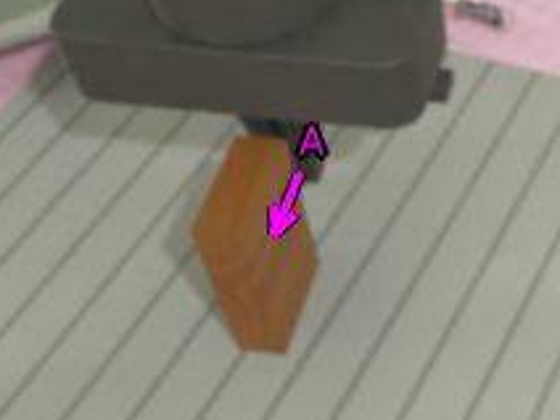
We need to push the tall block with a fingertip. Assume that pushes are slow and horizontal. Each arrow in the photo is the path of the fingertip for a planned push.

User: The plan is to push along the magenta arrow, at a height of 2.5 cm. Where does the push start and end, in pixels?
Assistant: From (298, 174) to (275, 232)

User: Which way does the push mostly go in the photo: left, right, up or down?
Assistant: down

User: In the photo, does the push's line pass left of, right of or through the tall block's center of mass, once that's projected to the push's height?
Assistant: Through it

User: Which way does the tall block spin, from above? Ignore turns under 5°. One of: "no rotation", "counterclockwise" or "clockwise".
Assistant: no rotation
